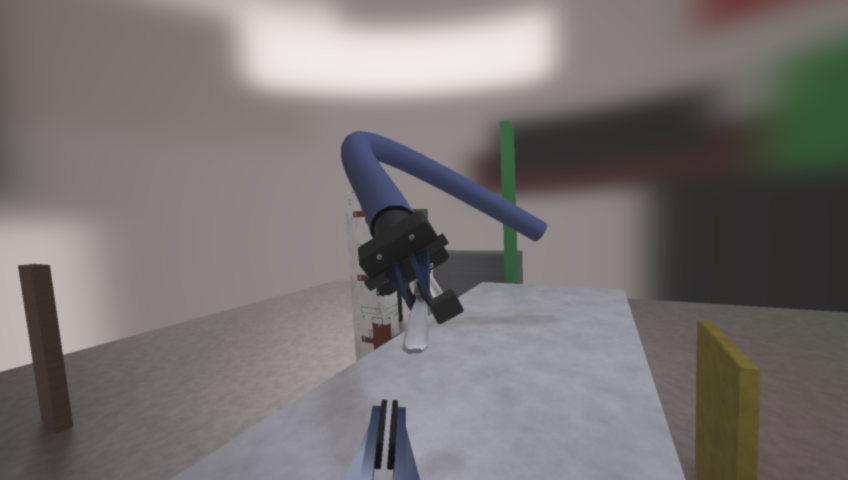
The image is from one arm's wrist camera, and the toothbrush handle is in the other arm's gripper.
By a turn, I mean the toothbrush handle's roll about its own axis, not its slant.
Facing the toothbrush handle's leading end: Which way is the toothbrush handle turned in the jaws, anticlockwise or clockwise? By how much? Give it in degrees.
clockwise, 28.7°
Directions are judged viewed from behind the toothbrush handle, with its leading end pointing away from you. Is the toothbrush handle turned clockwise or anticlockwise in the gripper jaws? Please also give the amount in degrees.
anticlockwise, 28.7°
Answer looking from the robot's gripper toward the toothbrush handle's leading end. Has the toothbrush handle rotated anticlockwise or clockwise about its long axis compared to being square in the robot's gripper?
anticlockwise
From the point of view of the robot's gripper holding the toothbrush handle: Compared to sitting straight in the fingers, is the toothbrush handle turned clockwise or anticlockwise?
anticlockwise
